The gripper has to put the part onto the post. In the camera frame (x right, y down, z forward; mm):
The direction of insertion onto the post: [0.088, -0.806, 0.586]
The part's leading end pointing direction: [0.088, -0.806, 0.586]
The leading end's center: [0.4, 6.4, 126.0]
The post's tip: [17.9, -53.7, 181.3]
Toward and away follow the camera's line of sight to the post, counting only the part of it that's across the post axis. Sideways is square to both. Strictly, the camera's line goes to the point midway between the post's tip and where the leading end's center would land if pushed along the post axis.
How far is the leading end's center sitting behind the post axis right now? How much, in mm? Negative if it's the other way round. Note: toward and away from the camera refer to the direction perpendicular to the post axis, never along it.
-9
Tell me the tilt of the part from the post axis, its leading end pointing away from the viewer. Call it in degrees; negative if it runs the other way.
0
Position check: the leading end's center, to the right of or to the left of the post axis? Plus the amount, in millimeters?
left, 10 mm
